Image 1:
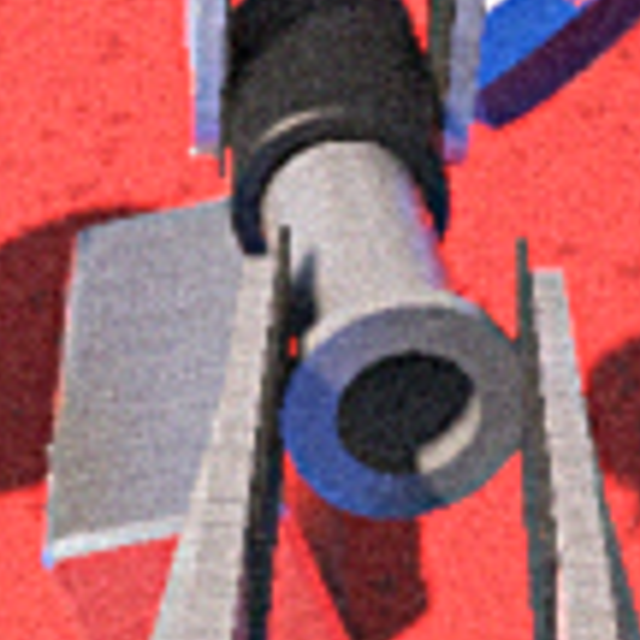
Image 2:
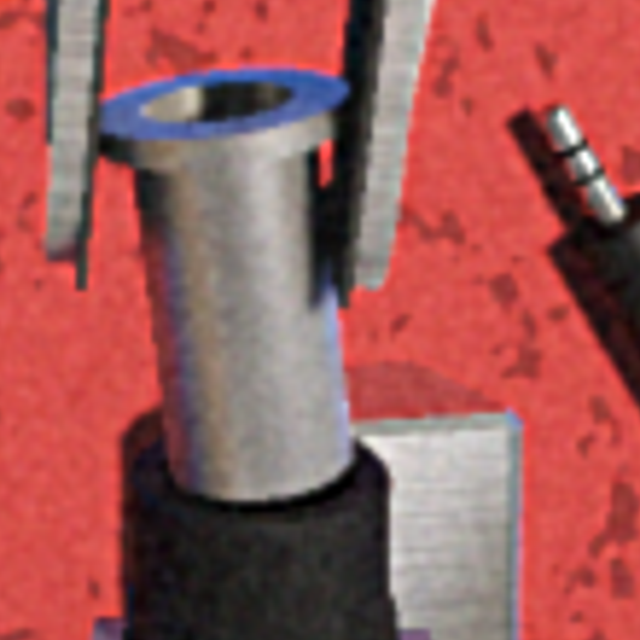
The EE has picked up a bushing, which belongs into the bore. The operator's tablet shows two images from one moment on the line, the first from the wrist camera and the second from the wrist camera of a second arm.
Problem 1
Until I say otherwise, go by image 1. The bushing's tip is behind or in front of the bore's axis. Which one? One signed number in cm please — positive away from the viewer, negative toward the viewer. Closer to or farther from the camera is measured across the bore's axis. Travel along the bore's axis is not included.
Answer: 0.0
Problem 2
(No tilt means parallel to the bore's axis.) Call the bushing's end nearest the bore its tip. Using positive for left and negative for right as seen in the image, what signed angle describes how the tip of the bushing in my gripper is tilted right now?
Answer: 6°
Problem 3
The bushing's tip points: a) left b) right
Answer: a
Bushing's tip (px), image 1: (341, 211)
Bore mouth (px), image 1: (341, 209)
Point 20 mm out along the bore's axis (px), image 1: (359, 362)
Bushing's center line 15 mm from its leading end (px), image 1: (378, 323)
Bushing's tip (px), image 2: (260, 458)
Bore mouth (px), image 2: (260, 467)
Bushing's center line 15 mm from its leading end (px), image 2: (235, 251)
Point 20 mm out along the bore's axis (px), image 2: (260, 188)
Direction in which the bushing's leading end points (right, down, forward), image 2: [0.13, 0.96, 0.23]
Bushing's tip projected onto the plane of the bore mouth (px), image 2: (260, 469)
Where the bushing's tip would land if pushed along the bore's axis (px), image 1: (341, 206)
